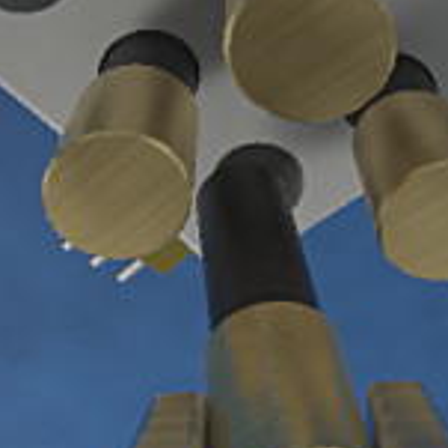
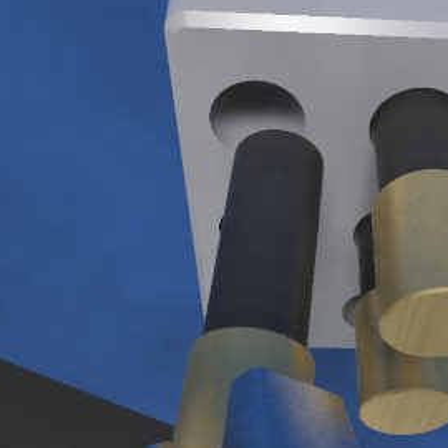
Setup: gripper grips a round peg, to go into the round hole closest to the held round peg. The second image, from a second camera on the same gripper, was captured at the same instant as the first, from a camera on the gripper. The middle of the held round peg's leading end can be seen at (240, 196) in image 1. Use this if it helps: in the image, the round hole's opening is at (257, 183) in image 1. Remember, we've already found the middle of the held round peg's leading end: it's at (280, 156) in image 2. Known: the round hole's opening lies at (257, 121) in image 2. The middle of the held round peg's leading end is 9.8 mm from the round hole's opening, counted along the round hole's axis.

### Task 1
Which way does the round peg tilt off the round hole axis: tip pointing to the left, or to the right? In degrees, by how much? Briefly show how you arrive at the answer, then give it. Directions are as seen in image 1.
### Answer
Tip at (240, 196)
50 mm back along its center line: (280, 400)
If it were straight, that would be at (246, 393)
The difference has a component of 34.0 px to the right
At about 7.91 px/mm, that's 34.0 / 7.91 = 4.3 mm
Its back end leans asin(4.3 / 50) = 5° that way, so its tip points to the left
Final answer: 5 degrees left
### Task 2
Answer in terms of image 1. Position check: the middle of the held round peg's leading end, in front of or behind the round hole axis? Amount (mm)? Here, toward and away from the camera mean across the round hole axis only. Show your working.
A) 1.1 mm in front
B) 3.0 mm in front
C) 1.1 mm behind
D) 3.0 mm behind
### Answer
Image 1: tip at (240, 196), round hole at (257, 183)
Image 2: tip at (280, 156), round hole at (257, 121)
Let g be the gap along the axis, d the offset away from image 1's camera, and s the offset to the right in image 1
s ≈ -3.3 mm
In image 1 it looks 2.0 mm out along the axis: 0.48 g + 0.88 d + 0.02 s = 2.0
In image 2 it looks 5.5 mm out along the axis: 0.64 g - 0.43 d + 0.63 s = 5.5
Solving: g = 9.8 mm, d = -3.0 mm
Final answer: B
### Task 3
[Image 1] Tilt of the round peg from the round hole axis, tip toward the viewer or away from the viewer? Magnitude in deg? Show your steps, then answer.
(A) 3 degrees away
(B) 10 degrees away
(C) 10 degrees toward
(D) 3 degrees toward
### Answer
If it were straight, the round peg would be seen about 29° from end-on
It's seen about 32° from end-on
Its back end leans 32 - 29 = 3° away from the viewer, so its tip points toward the viewer
Final answer: D
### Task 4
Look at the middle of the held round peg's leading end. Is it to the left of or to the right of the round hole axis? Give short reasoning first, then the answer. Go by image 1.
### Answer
Tip at (240, 196), round hole at (257, 183)
Gap along the axis ≈ 9.8 mm
Pushed straight in, it lands at (239, 171)
Its miss has a component of 17.5 px to the left
Scale that way ≈ 5.35 px/mm
Offset = 17.5 / 5.35 = 3.3 mm
Final answer: left
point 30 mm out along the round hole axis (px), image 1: (263, 273)
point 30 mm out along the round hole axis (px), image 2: (251, 246)
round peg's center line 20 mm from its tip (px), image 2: (268, 245)
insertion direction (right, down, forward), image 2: [-0.01, -0.86, 0.52]
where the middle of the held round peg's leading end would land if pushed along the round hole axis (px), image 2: (281, 119)
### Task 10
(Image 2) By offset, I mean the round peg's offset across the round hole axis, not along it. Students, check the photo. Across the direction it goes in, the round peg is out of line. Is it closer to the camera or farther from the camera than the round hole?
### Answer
Closer
